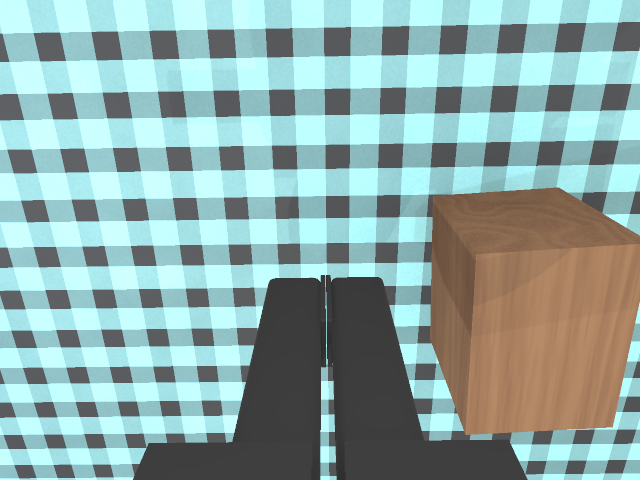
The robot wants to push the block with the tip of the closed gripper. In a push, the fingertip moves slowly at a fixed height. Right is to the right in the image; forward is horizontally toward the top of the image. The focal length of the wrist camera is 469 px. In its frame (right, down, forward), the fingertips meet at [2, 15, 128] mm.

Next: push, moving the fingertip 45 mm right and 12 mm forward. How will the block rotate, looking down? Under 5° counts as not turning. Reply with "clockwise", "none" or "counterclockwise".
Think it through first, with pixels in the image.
The push goes from [325, 295] to [499, 254].
In the image, it goes mostly right.
The center of mass is at [515, 302]. Projected to the push's height, it's at [522, 311].
The push's line passes above the center of mass.
Pushing right, above the center of mass, turns it clockwise.
Answer: clockwise

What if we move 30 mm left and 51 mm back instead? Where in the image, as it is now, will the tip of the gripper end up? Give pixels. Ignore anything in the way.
[229, 437]

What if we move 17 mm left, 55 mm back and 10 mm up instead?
[269, 475]
